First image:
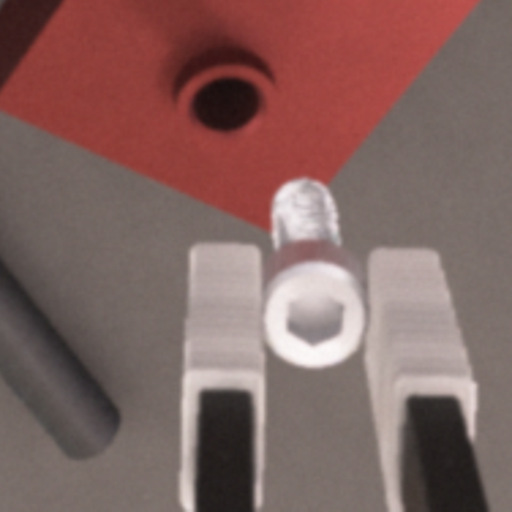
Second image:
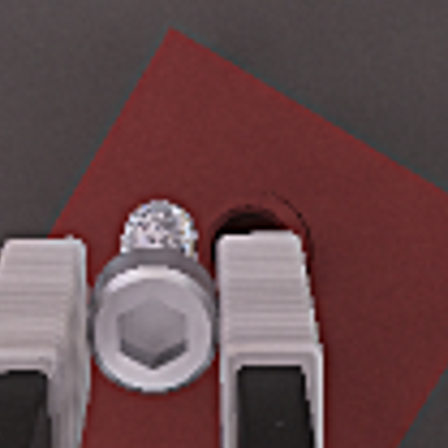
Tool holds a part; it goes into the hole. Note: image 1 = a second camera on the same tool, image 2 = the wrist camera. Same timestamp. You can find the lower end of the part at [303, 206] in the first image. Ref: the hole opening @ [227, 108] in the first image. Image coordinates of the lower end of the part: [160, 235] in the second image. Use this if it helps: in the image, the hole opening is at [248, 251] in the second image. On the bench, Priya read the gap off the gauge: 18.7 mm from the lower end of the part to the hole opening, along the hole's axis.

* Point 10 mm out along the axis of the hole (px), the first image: [236, 154]
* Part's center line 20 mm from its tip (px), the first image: [310, 275]
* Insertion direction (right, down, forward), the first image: [-0.10, -0.47, 0.88]
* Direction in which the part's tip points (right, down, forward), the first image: [0.03, -0.19, 0.98]
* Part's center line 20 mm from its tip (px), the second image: [155, 295]
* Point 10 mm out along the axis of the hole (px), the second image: [239, 253]
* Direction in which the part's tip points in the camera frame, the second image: [0.02, -0.29, 0.96]
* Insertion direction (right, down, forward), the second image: [0.15, 0.00, 0.99]
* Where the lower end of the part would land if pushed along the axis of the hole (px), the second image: [184, 234]
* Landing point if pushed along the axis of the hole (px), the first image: [281, 118]
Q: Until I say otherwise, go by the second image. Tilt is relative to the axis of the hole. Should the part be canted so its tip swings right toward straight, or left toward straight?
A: Right
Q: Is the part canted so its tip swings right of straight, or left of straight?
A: Left
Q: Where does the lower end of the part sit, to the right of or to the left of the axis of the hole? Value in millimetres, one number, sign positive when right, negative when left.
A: -7.7
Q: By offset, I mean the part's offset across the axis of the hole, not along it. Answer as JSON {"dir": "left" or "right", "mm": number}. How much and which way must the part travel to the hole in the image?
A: {"dir": "right", "mm": 7.7}
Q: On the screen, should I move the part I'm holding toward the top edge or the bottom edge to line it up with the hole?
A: bottom
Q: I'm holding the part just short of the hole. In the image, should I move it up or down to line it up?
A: down
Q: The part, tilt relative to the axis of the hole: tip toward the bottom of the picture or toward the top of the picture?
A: Up
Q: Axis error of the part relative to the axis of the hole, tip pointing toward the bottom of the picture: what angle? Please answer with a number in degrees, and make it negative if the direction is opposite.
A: -17
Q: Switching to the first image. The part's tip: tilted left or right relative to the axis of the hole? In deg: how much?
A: 4° right
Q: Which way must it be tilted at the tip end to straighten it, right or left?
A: left
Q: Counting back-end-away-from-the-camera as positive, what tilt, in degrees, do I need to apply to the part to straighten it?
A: 18 degrees
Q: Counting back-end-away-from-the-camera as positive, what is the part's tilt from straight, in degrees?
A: -18 degrees
